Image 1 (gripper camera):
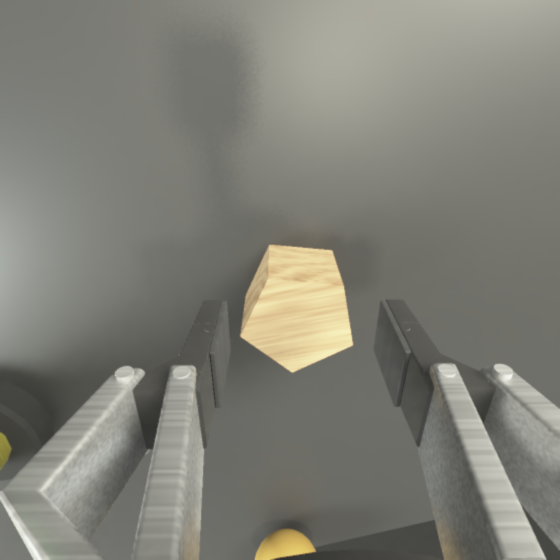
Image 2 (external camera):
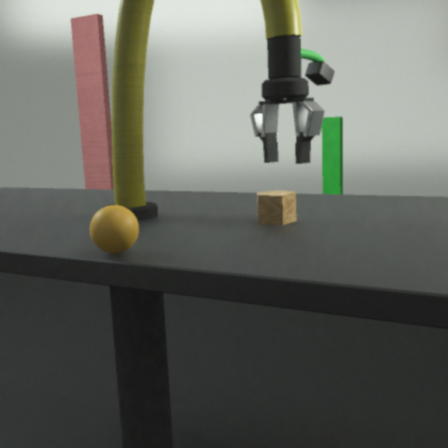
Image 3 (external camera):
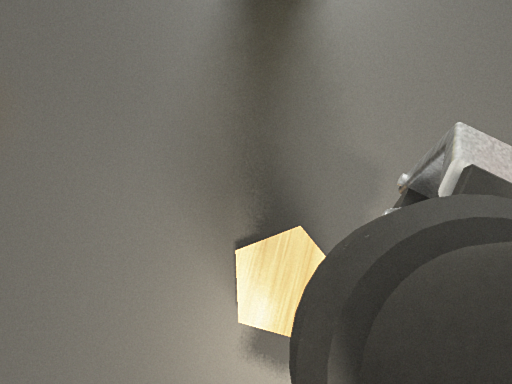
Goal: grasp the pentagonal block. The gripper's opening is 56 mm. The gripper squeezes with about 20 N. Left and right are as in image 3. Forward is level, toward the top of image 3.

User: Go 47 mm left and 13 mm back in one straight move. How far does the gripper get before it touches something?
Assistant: All the way
